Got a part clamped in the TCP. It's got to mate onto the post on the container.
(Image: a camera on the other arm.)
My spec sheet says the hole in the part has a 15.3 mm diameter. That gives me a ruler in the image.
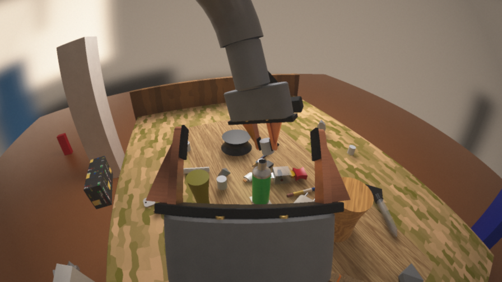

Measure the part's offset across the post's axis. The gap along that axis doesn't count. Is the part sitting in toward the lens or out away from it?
out
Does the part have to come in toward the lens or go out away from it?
in
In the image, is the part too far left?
No
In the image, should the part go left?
Yes
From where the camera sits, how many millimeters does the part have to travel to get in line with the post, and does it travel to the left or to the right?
9 mm, to the left
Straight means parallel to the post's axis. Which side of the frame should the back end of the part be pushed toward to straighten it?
Right
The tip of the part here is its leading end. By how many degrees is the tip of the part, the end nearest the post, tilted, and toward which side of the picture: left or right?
13.6° to the right
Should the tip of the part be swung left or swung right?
It should be swung left.
